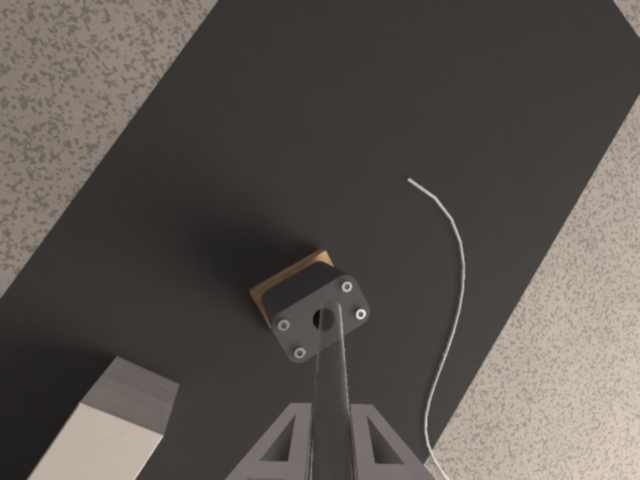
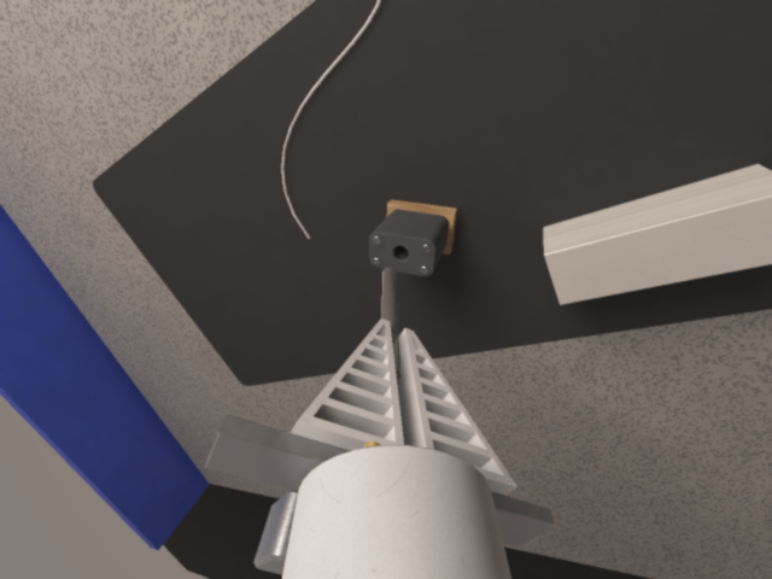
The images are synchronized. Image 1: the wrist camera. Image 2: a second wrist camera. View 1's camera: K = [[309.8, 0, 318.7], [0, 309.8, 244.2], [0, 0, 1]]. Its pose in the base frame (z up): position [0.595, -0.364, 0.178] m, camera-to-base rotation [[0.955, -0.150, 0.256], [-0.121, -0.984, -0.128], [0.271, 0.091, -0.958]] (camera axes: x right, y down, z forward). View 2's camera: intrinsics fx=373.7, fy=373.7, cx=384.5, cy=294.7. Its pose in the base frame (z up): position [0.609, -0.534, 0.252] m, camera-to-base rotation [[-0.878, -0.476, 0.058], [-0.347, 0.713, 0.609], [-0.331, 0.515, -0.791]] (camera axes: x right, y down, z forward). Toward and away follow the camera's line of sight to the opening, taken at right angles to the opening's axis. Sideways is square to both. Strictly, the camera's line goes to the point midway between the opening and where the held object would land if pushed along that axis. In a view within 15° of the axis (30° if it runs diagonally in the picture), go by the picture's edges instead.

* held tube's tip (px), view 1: (330, 308)
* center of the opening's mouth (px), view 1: (323, 319)
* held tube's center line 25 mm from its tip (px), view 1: (330, 342)
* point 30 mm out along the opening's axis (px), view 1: (348, 347)
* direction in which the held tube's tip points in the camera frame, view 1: [0.03, -0.23, 0.97]
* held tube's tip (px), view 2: (389, 272)
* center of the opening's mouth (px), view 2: (400, 253)
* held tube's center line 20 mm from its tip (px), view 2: (389, 291)
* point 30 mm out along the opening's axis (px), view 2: (384, 276)
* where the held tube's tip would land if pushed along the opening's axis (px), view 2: (395, 263)
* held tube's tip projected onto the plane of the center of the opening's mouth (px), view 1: (322, 300)

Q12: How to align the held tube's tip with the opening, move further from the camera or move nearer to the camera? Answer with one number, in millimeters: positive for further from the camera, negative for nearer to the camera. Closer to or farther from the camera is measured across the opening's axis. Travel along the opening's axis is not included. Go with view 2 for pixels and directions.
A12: -8

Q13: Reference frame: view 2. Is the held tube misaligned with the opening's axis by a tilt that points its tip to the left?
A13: yes

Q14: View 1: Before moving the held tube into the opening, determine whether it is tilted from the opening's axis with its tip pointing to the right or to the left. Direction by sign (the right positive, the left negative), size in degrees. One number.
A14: 18

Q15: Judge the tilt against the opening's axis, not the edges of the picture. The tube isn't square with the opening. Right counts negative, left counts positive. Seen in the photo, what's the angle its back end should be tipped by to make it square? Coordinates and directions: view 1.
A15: -18°
